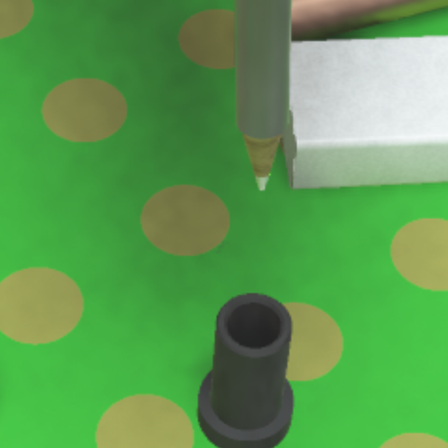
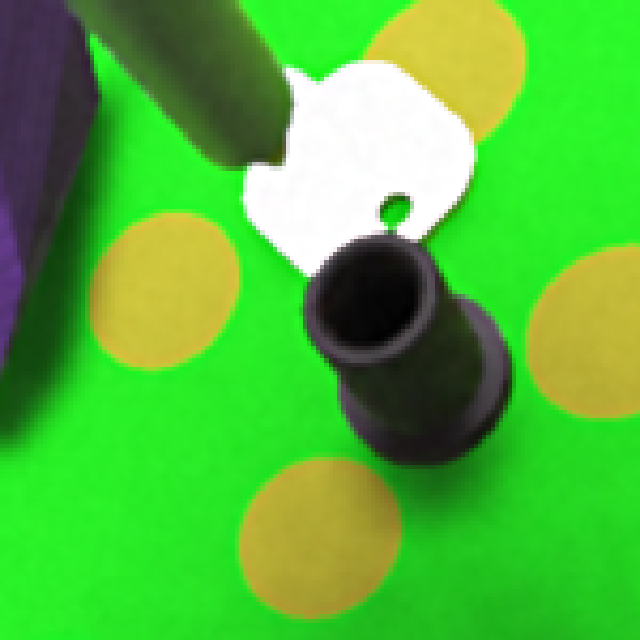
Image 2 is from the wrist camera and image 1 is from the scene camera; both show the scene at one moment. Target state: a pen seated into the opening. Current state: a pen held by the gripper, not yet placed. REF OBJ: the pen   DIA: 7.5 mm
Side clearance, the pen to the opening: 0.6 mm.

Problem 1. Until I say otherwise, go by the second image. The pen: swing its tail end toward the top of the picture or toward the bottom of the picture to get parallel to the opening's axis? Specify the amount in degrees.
7° up
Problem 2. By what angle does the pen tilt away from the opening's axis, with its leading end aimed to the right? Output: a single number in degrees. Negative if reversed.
-2
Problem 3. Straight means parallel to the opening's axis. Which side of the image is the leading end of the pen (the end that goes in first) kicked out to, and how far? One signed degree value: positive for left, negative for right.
2°
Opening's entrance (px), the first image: (254, 323)
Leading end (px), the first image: (261, 188)
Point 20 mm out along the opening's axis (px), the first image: (262, 248)
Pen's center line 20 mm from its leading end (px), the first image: (262, 85)
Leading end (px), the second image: (283, 166)
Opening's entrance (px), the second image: (369, 297)
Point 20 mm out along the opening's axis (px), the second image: (315, 217)
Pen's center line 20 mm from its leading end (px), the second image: (220, 84)
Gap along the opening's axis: 33.2 mm
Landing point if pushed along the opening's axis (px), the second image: (378, 308)
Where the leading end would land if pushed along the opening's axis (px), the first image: (248, 318)
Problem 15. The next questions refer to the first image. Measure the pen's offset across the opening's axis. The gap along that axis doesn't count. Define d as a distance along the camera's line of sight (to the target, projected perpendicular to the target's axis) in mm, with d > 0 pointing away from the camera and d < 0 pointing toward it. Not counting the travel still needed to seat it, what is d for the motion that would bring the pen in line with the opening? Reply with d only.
-0.8
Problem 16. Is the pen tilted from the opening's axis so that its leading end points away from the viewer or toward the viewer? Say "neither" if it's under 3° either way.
Toward
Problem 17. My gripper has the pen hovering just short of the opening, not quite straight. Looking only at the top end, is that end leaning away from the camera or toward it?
Away from the camera.
